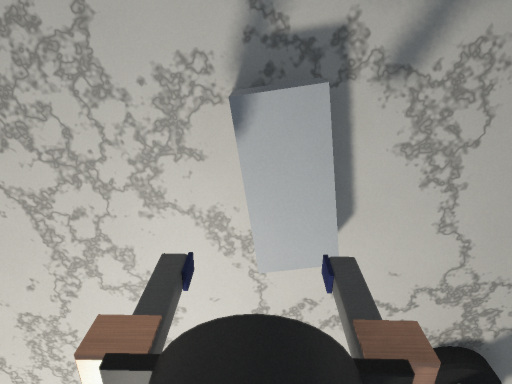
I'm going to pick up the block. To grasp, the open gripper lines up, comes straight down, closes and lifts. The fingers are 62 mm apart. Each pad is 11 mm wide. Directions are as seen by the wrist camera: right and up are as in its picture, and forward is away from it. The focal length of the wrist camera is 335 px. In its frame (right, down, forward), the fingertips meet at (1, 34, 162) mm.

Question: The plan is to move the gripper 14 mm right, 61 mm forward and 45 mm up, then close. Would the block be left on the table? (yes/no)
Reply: yes

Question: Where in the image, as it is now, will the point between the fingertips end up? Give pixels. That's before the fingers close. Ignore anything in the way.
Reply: (278, 175)

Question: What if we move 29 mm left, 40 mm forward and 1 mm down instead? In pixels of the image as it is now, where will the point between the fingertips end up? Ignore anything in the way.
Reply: (210, 249)
